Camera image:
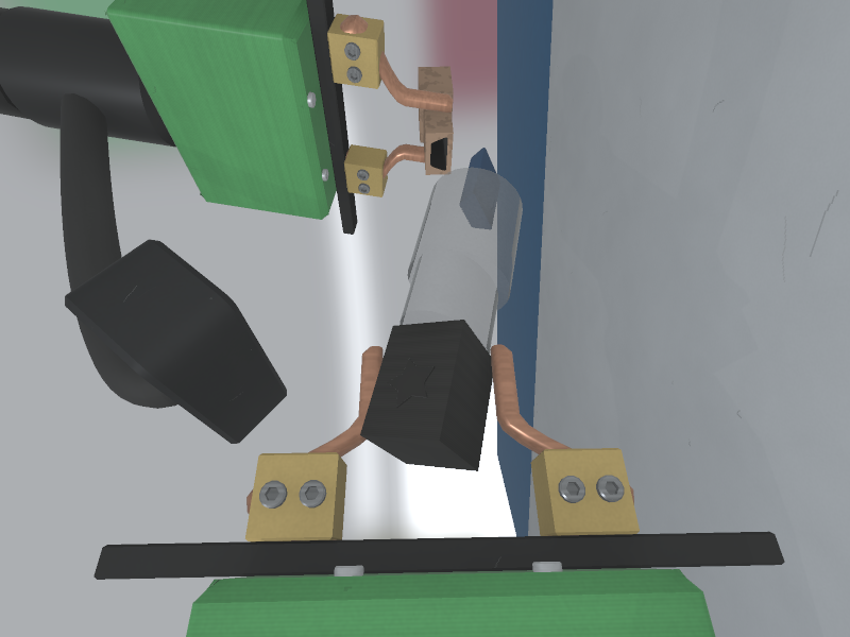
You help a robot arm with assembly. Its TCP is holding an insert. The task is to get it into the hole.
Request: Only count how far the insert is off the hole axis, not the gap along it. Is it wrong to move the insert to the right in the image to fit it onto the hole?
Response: Yes
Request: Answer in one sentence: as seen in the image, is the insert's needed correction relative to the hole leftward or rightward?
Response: Its needed correction is leftward.
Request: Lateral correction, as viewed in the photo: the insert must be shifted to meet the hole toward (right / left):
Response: Left
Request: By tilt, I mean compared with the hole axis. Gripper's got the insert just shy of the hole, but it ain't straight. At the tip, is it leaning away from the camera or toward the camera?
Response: Away
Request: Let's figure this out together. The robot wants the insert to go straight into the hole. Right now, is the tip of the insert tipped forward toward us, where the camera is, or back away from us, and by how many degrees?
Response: Back away from us, 3 degrees.
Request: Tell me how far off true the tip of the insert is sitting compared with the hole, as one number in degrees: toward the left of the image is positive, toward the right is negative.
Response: -14°
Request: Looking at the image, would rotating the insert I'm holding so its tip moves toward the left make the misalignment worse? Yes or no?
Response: No
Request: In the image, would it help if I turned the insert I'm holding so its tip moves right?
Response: No
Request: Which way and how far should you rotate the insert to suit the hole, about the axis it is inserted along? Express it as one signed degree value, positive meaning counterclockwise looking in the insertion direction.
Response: -28°
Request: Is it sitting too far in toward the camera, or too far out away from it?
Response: Too far in toward the camera
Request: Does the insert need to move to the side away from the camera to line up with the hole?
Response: Yes
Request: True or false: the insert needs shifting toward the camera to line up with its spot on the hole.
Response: False
